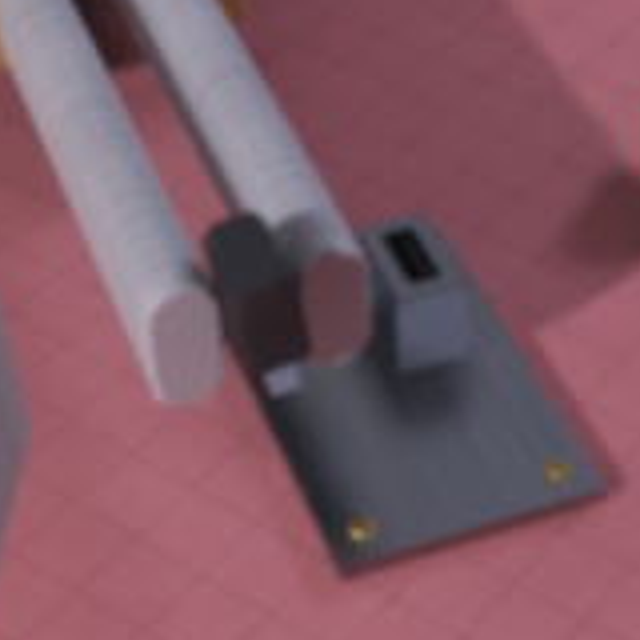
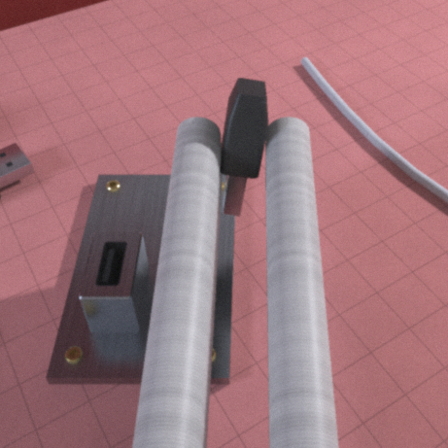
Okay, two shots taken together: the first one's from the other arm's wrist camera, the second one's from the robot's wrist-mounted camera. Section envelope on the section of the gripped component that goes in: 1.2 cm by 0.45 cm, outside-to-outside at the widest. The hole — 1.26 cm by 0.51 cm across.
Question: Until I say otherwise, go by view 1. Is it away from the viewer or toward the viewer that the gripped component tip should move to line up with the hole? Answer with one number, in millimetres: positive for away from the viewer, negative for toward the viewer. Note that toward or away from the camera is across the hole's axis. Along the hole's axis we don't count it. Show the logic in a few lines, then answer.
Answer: View 1: tip at (272, 358), hole at (411, 255)
View 2: tip at (231, 204), hole at (111, 263)
Let g be the gap along the axis, d the offset away from view 1's camera, and s the offset to the right in view 1
s ≈ -21.6 mm
In view 1 it looks -15.1 mm out along the axis: 0.76 g + 0.65 d + 0.03 s = -15.1
In view 2 it looks 5.8 mm out along the axis: 0.62 g - 0.6 d + 0.5 s = 5.8
Solving: g = 2.5 mm, d = -25.1 mm
Answer: 25.1
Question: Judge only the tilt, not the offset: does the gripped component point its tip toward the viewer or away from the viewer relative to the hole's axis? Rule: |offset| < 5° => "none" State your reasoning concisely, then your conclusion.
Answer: If it were straight, the gripped component would be seen about 47° from end-on
It's seen about 27° from end-on
Its top leans 47 - 27 = 20° toward the viewer, so its tip points away from the viewer
Answer: away
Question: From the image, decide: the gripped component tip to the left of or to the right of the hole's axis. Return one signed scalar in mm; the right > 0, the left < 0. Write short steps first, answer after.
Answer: Tip at (272, 358), hole at (411, 255)
Gap along the axis ≈ 2.3 mm
Pushed straight in, it lands at (273, 370)
Its miss has a component of 142.0 px to the left
Scale that way ≈ 6.56 px/mm
Offset = 142.0 / 6.56 = 21.6 mm
Answer: -21.6
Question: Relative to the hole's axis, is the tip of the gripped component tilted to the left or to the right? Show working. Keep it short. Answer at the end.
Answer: Tip at (272, 358)
30 mm back along its center line: (247, 260)
If it were straight, that would be at (260, 199)
The difference has a component of 13.3 px to the left
At about 7.44 px/mm, that's 13.3 / 7.44 = 1.8 mm
Its top leans asin(1.8 / 30) = 3° that way, so its tip points to the right
Answer: right
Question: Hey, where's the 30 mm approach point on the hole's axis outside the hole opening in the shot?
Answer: (409, 100)
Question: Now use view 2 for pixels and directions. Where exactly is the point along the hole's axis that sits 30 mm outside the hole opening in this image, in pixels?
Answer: (88, 175)
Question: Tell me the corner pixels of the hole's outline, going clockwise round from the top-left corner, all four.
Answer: (105, 242), (126, 242), (118, 285), (96, 285)
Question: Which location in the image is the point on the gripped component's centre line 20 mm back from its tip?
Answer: (243, 133)
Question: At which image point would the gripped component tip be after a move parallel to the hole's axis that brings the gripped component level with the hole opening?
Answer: (231, 210)
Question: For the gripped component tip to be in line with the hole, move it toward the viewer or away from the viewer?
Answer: toward
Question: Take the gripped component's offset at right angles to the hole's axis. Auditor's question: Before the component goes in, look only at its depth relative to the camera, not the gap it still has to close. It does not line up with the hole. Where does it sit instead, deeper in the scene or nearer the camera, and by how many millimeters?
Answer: Deeper in the scene, 10.8 mm
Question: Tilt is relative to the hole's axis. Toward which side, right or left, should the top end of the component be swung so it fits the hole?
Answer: left
